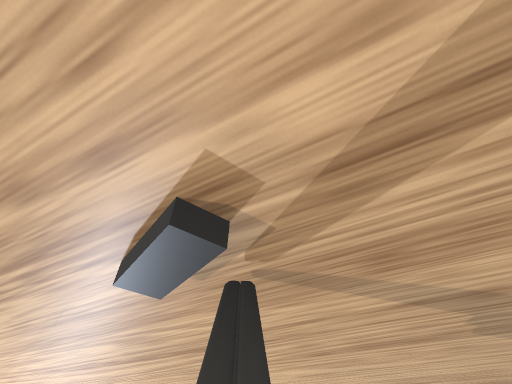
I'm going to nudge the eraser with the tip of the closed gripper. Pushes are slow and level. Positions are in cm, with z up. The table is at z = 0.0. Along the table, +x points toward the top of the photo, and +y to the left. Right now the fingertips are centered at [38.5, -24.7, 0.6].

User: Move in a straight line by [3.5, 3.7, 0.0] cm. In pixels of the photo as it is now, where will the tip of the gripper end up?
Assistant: [126, 234]

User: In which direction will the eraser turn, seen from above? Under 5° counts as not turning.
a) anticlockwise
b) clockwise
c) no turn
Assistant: a

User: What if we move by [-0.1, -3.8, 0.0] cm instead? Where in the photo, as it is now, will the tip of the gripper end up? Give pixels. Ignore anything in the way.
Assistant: [328, 287]
